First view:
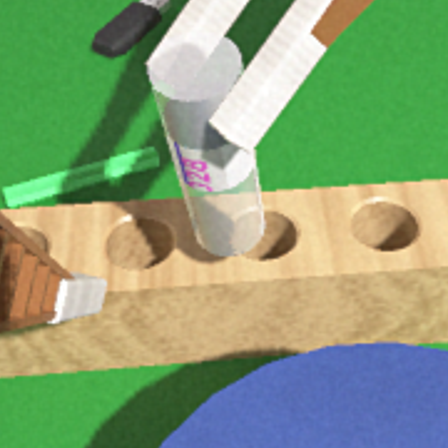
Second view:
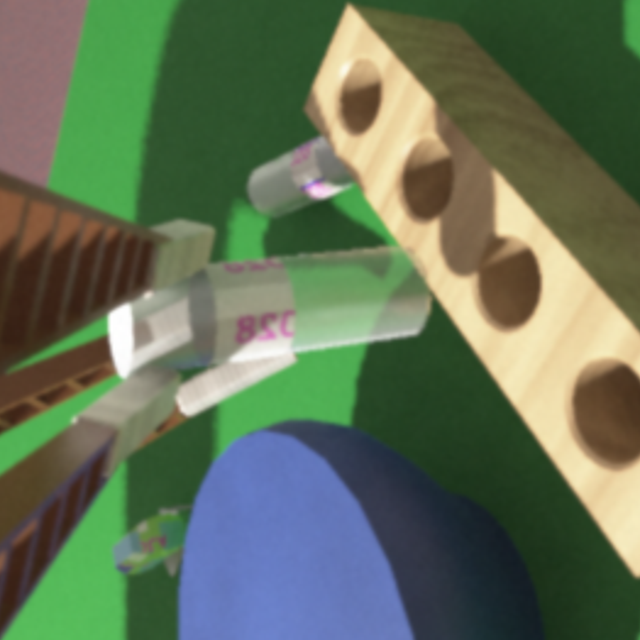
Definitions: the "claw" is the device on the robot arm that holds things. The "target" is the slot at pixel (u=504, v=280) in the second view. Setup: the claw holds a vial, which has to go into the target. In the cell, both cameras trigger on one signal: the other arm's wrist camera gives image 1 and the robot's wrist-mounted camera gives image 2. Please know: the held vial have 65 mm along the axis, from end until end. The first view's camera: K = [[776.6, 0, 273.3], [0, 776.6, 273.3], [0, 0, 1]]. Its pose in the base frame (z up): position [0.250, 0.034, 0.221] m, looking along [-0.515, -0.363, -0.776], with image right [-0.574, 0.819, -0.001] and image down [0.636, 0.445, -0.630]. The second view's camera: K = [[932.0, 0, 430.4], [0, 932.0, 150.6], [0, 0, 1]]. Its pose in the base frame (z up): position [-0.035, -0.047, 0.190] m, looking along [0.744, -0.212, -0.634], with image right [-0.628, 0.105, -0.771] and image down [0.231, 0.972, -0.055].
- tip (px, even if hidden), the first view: (230, 228)
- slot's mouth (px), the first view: (263, 231)
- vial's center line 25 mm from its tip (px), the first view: (218, 176)
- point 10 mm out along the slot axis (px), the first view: (262, 209)
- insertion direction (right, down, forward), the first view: [0.00, 0.63, 0.78]
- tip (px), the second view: (410, 289)
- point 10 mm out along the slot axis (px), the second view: (472, 282)
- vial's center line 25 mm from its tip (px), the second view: (309, 301)
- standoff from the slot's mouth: 15.2 mm
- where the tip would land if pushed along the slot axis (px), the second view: (460, 287)
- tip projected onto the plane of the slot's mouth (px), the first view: (232, 262)

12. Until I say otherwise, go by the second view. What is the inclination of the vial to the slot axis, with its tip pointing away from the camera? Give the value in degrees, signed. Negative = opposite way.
-10

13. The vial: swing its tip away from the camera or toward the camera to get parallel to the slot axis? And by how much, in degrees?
10° away

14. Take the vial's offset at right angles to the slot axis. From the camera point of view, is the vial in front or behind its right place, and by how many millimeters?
Behind, 15.3 mm

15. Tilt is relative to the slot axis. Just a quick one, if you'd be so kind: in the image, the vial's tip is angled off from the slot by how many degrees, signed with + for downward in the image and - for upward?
-4°

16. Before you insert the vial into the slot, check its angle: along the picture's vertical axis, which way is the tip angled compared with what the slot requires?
Up

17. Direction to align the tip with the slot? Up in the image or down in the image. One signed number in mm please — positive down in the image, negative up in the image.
-0.9

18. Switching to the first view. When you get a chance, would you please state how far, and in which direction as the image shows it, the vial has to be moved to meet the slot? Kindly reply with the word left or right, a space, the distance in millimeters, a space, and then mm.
right 9.8 mm

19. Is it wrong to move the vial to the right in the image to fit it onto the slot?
No
